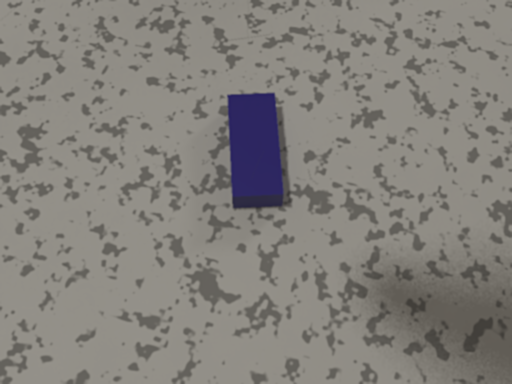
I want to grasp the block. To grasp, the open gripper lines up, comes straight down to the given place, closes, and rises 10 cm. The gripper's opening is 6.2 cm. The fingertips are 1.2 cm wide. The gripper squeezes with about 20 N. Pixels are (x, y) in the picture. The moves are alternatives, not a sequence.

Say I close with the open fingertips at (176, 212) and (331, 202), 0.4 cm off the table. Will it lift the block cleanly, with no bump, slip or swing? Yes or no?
Yes

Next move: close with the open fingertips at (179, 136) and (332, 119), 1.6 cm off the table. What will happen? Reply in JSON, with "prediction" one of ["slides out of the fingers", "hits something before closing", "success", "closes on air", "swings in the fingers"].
{"prediction": "closes on air"}

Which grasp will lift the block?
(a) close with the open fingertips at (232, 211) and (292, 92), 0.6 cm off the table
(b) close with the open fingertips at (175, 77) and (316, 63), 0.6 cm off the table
(a)

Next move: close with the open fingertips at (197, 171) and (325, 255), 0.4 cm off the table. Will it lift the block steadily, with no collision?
No

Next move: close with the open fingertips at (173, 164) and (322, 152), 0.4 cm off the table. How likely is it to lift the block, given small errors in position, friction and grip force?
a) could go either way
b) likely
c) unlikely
b
